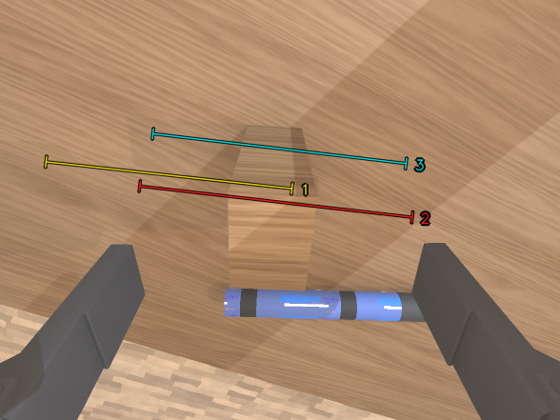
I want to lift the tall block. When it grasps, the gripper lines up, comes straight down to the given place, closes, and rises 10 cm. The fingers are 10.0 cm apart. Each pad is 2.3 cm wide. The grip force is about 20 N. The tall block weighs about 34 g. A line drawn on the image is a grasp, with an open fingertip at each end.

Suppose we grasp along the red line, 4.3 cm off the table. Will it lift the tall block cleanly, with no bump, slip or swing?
Yes
